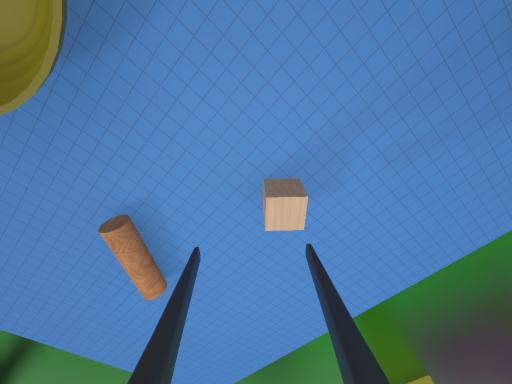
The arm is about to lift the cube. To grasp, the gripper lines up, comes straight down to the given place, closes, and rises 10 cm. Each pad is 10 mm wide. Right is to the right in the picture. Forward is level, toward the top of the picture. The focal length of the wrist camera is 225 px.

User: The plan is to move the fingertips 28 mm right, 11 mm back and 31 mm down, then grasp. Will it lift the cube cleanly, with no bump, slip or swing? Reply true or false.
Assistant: false

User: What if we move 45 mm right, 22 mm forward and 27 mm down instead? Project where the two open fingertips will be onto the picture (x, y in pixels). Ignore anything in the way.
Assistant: (275, 194) and (370, 191)

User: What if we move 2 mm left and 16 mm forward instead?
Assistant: (191, 229) and (304, 226)

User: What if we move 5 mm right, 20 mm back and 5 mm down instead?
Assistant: (212, 269) and (307, 266)
